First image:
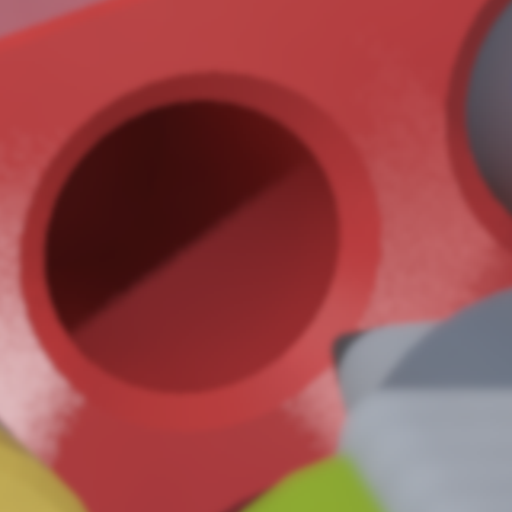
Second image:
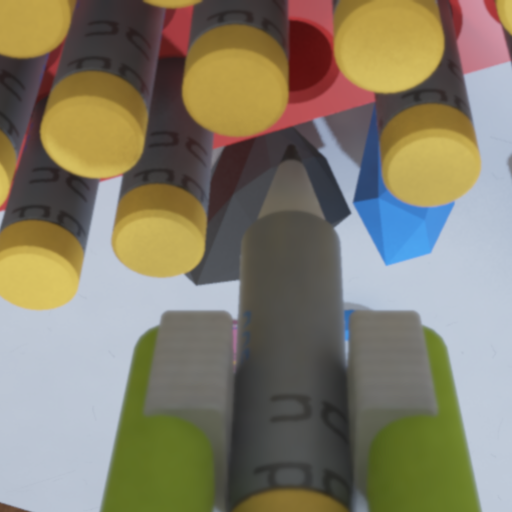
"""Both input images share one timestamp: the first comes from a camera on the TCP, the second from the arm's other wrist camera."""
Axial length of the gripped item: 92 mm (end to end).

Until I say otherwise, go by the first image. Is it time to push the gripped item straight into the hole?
Yes. It's lined up and straight, so slide it straight in.
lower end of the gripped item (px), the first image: [347, 348]
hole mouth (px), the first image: [199, 253]
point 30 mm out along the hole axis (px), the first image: [353, 353]
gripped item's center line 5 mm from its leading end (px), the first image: [377, 368]
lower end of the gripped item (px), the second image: [291, 147]
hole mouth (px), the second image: [290, 61]
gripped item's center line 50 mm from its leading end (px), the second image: [290, 340]
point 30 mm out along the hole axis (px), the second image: [290, 148]
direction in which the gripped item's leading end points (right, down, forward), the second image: [0.00, -0.70, 0.72]
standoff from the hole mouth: 29.5 mm
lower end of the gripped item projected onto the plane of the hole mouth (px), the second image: [291, 62]
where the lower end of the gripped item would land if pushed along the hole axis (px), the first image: [196, 251]
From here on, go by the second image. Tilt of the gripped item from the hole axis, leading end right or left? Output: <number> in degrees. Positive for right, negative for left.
+0.1
